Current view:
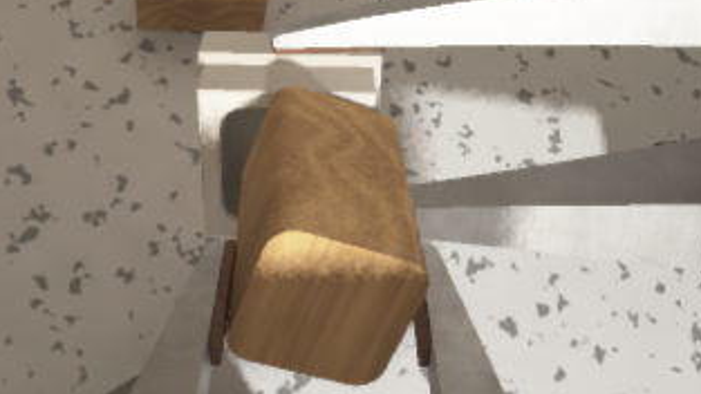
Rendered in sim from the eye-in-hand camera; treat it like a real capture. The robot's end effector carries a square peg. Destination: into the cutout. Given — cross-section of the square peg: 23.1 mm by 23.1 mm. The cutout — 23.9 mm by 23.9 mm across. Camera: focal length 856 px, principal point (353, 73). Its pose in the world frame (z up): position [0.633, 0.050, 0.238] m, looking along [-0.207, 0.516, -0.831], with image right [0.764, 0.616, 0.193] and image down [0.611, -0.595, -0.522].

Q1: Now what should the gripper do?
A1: Tilt the square peg's tail end 2° to the left, pivoting on its leading end. Roll it 20° anticlockwise, as seen from its tail end. Shift the square peg 5.5 mm to the left and 4.6 mm away from the viewer. Then slide it straight in.

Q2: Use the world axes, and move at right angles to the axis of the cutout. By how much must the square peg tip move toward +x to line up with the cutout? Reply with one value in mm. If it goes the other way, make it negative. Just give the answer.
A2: -2.5

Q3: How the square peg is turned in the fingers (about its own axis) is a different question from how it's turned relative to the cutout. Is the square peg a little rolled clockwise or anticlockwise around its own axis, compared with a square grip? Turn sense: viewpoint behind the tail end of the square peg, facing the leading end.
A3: Clockwise

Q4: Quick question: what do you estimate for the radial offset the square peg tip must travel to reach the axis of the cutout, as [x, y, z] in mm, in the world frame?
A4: [-2.5, -5.0, -4.5]

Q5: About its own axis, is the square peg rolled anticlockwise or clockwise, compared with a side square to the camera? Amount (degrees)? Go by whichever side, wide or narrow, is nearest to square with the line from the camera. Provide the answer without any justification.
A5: Clockwise, 23°

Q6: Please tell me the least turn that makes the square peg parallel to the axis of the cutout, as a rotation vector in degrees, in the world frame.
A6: [1, -1, -2]

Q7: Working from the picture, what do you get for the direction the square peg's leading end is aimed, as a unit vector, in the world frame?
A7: [-0.51, 0.69, -0.52]
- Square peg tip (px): (318, 154)
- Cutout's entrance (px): (287, 168)
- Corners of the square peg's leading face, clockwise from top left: (278, 80), (403, 119), (355, 222), (236, 188)
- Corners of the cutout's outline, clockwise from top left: (218, 109), (355, 111), (351, 223), (223, 221)
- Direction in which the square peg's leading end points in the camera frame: [-0.06, -0.44, 0.89]
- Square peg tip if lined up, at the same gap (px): (286, 174)
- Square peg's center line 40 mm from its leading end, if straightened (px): (314, 310)
